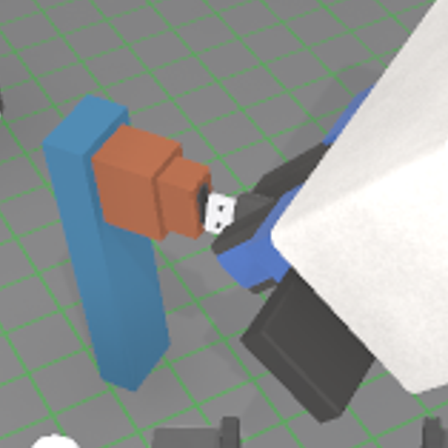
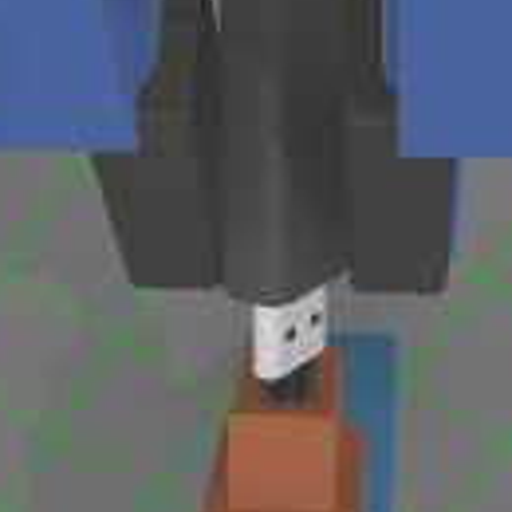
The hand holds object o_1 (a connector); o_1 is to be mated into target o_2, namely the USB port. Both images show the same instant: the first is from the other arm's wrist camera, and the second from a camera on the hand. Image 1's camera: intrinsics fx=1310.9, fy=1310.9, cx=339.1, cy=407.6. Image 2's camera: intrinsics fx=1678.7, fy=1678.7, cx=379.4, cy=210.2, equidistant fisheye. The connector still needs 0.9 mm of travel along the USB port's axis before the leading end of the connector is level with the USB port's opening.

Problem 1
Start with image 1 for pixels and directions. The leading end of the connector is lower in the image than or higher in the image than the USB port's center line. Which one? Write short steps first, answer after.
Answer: Leading end at (208, 211), USB port at (204, 204)
Gap along the axis ≈ 0.9 mm
Pushed straight in, it lands at (204, 210)
Its miss has a component of 5.4 px toward the bottom of the picture
Scale that way ≈ 4.83 px/mm
Offset = 5.4 / 4.83 = 1.1 mm
=> lower
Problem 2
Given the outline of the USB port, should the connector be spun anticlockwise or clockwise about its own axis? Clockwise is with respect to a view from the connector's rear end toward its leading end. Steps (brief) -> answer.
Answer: Across its leading end, its midline runs from (205, 229) to (211, 192)
Matched to the USB port, that would run from (210, 225) to (206, 196)
So it's rolled about 29° clockwise
=> anticlockwise
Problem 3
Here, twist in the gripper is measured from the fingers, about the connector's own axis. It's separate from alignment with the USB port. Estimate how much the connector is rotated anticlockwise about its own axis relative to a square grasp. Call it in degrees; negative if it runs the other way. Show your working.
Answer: Across its leading end, its midline runs from (205, 229) to (211, 192)
Square in the fingers, that would run from (210, 225) to (206, 196)
So it's rolled about 29° clockwise
=> -29
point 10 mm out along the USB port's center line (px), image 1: (246, 218)
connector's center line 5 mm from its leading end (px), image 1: (229, 217)
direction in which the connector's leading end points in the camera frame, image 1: [-0.90, -0.32, 0.29]
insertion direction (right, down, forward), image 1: [-0.90, -0.34, 0.29]
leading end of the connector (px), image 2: (290, 361)
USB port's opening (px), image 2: (288, 380)
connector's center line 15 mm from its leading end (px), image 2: (289, 181)
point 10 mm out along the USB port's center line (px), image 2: (290, 260)
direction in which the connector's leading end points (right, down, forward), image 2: [-0.01, 0.95, 0.32]
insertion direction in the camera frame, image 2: [-0.03, 0.95, 0.31]
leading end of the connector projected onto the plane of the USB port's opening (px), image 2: (290, 371)
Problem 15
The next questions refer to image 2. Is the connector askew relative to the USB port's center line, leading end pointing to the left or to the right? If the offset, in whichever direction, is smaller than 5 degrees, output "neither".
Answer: neither
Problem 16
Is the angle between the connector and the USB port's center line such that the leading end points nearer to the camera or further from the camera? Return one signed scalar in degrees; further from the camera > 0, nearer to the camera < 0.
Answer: +1
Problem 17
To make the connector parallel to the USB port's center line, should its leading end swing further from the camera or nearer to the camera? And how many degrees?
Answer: 1 degree nearer
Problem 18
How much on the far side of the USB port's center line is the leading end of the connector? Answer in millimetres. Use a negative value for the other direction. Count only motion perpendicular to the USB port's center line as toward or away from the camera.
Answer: +1.6
